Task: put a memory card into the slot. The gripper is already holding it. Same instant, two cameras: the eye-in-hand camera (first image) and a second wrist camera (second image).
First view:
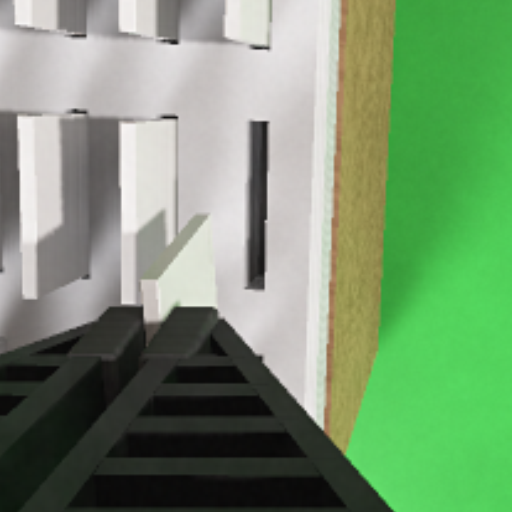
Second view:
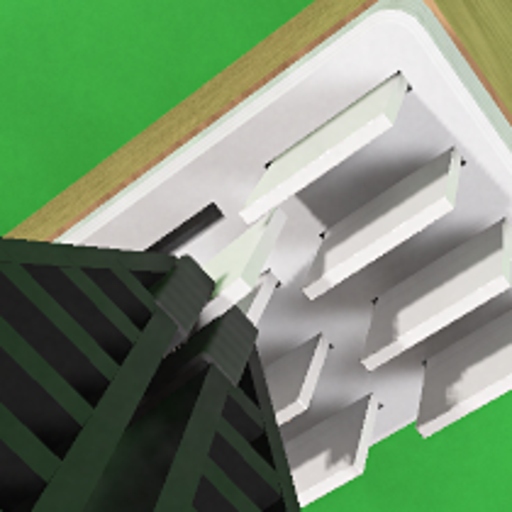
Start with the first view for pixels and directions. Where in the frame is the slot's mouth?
[255, 207]
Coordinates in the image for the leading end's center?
[209, 295]
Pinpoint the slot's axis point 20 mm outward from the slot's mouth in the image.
[227, 222]
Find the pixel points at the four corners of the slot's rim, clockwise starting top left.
[246, 120], [268, 121], [264, 290], [243, 289]
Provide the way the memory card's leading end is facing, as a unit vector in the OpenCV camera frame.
[-0.01, -0.36, 0.93]
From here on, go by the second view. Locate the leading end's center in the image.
[220, 260]
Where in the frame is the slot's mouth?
[159, 252]
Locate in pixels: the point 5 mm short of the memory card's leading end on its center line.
[213, 271]
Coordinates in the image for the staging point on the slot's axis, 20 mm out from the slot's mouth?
[115, 309]
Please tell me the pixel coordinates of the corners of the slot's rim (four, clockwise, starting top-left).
[94, 284], [213, 201], [227, 218], [109, 300]
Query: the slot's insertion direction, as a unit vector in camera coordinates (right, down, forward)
[0.07, -0.45, 0.89]
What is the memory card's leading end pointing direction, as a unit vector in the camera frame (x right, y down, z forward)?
[-0.01, -0.36, 0.93]
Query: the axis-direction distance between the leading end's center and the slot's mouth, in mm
10 mm
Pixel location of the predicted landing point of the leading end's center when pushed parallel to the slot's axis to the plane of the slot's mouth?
[236, 235]
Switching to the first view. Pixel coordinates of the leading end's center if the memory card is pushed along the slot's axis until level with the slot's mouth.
[223, 284]
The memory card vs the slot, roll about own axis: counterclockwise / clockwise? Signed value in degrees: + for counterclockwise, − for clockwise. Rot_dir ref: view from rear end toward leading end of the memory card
3.0
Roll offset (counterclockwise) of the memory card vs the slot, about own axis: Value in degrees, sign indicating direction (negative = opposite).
3.0
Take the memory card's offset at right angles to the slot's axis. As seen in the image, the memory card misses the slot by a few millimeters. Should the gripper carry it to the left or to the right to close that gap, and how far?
To the right, 5 mm
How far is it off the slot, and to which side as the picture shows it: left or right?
5 mm to the left
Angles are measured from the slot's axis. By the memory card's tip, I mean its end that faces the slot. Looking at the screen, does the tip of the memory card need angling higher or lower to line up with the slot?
Lower
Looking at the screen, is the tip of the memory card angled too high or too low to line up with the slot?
Too high
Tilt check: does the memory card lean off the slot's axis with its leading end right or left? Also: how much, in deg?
Left, 1.8 degrees
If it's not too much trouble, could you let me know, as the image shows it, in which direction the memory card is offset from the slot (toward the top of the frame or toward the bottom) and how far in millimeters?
Toward the bottom of the frame, 12 mm
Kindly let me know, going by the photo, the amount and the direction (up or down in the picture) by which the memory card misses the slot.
Down, 12 mm
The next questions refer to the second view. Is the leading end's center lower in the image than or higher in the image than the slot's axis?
Higher
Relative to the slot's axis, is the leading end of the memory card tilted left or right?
Left
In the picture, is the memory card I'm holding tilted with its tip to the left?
Yes
